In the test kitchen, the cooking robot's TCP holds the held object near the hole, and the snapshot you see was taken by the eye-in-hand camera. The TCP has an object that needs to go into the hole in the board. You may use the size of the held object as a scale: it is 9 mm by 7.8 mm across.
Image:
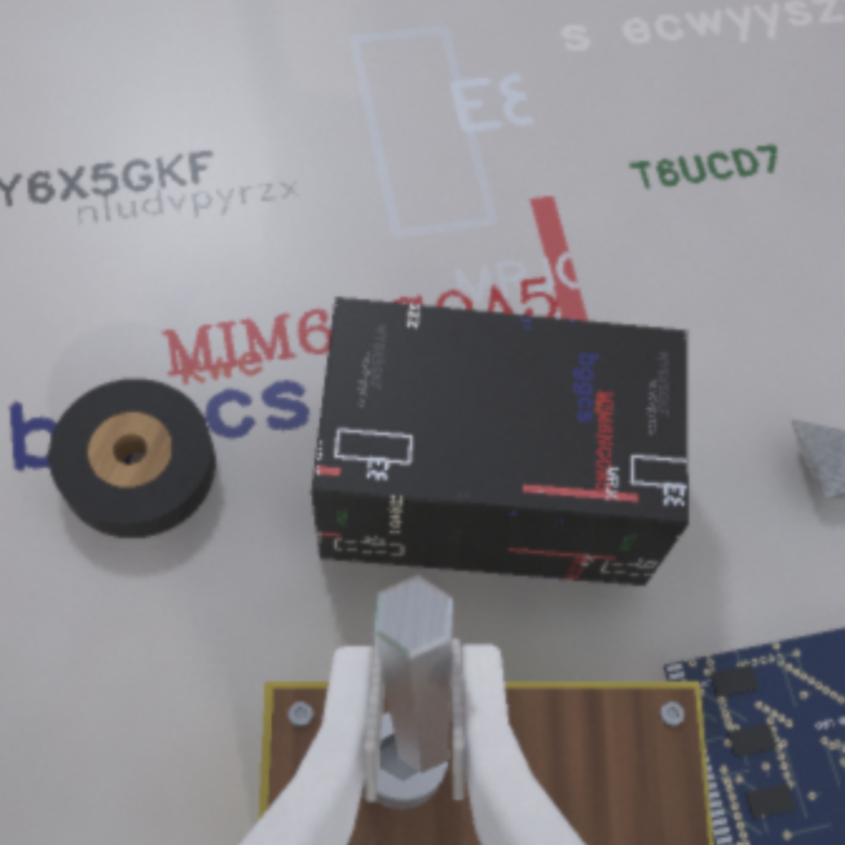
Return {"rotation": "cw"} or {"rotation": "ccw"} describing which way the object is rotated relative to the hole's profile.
{"rotation": "cw"}
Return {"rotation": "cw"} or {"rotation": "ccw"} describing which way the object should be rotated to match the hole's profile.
{"rotation": "ccw"}
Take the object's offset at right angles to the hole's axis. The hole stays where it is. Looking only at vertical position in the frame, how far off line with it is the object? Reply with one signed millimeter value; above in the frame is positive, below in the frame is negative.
-3 mm
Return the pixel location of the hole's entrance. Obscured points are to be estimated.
(403, 754)
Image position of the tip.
(424, 746)
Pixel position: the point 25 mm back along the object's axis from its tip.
(421, 715)
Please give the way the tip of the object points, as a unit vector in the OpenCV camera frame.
[-0.02, 0.37, 0.93]
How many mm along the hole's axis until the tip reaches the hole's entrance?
Hard to tell when looking along the axis: probably 16 to 39 mm. A side view would settle it.
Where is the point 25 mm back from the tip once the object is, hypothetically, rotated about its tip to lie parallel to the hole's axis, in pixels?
(431, 715)
